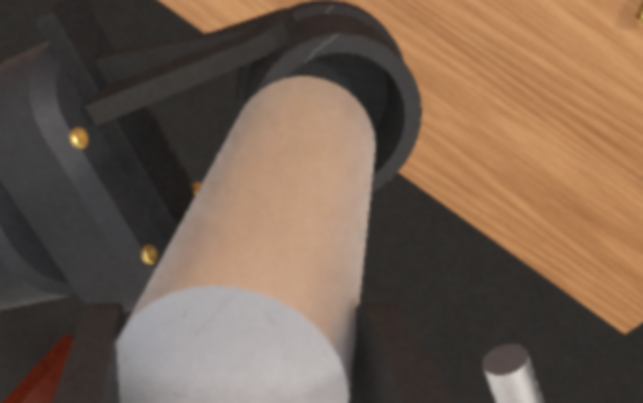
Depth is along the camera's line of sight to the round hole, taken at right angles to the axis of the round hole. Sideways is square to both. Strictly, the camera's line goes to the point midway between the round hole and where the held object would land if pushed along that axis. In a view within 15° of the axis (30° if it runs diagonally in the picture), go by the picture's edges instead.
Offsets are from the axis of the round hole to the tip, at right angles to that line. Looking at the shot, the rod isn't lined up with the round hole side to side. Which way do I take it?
Right
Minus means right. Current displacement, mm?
7.8 mm
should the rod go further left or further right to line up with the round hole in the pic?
further right
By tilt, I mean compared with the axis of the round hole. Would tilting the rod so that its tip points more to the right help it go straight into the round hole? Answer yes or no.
no
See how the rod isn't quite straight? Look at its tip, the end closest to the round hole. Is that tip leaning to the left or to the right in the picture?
Right
